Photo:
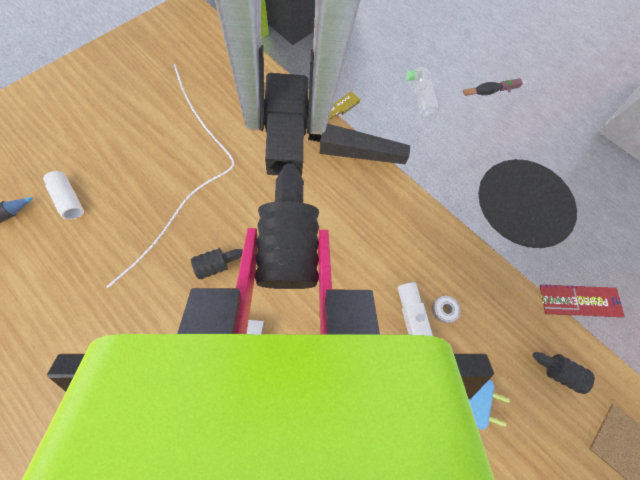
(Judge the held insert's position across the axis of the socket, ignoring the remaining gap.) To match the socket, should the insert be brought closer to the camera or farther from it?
Farther
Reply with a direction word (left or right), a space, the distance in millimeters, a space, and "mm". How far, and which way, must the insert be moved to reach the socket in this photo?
left 2.3 mm
